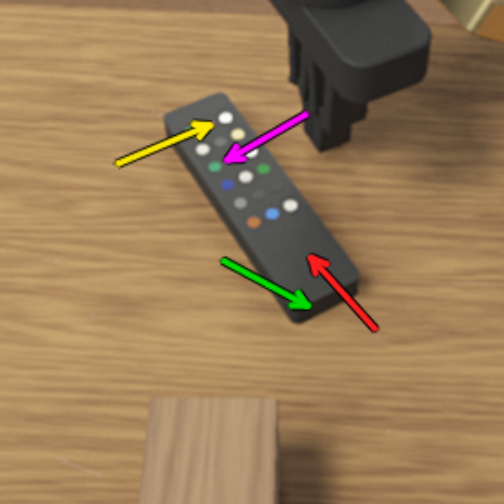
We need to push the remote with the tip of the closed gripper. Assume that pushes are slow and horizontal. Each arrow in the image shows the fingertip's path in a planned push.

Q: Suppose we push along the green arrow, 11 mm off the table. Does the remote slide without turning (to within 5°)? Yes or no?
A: No

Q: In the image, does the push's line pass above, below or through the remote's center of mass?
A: Below it

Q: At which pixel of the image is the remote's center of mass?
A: (256, 200)

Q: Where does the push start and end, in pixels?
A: From (223, 260) to (307, 305)
